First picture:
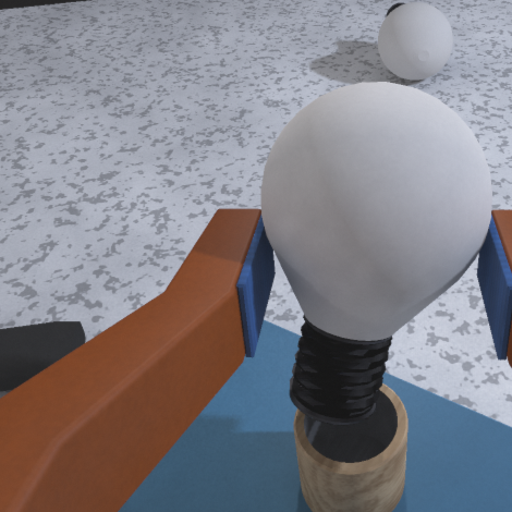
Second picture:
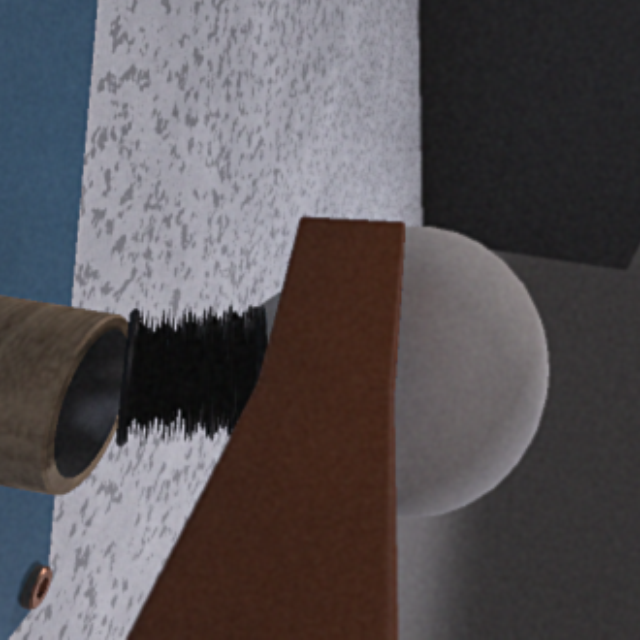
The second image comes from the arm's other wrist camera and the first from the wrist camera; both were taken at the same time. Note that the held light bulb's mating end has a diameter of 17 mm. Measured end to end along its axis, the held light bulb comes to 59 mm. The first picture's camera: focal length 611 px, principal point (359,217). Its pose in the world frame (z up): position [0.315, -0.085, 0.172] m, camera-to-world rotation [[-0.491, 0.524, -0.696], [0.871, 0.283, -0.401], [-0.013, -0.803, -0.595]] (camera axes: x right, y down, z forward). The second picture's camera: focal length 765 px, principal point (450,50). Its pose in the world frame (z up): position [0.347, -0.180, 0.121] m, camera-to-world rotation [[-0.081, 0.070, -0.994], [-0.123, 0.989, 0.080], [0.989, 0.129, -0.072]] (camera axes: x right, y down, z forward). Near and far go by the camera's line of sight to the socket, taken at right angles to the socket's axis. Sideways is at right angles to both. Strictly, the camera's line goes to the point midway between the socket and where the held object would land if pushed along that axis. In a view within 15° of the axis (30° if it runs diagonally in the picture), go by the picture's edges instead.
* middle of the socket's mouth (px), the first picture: (350,419)
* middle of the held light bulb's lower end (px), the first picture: (332,399)
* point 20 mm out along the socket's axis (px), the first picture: (348,347)
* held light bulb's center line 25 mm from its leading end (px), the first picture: (359,276)
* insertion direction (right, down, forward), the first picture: [0.01, 0.80, 0.60]
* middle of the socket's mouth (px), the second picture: (95,401)
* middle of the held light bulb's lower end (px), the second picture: (122,375)
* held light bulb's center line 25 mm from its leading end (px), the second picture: (316,366)
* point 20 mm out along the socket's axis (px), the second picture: (245,426)
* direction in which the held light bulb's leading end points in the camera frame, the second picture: [-0.93, -0.10, -0.35]
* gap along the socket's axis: 3.3 mm
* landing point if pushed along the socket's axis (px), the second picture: (97,371)
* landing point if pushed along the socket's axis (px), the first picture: (332,411)
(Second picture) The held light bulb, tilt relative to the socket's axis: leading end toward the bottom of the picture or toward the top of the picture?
down
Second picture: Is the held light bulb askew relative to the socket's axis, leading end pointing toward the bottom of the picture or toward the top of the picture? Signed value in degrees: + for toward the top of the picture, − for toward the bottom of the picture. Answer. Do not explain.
-12
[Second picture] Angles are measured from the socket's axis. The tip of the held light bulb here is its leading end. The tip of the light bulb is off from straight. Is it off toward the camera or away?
toward
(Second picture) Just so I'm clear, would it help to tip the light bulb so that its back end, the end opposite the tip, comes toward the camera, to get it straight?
Yes
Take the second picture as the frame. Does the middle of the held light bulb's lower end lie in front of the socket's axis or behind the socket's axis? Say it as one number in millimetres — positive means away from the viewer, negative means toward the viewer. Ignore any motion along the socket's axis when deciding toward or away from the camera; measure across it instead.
-2.1
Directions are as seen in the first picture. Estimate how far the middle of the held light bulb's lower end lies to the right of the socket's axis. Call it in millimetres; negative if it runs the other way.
-3.3
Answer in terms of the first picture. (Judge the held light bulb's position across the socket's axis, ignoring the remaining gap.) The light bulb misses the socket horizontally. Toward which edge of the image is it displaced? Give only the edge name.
left
